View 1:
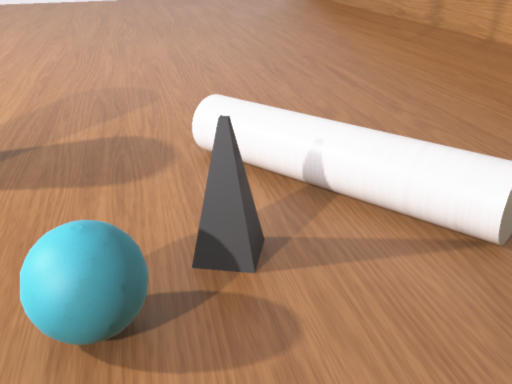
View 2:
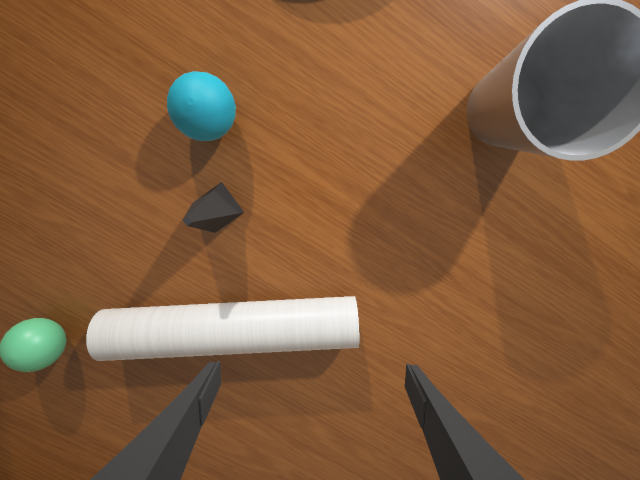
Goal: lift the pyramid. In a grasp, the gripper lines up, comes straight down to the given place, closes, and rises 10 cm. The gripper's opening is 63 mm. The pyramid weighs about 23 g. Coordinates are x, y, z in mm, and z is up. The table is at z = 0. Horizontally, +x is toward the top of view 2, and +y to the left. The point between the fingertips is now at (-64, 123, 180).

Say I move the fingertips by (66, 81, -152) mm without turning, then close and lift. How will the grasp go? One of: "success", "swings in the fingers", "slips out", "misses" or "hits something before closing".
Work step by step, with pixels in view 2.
Open fingertips: (160, 169) and (247, 170)
Their height above the table: 28 mm
Way in: clear.
Between the pads: nothing. They close 13 mm to the side of it.
Answer: misses

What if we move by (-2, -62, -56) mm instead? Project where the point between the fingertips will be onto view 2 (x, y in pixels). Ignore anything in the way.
(438, 311)
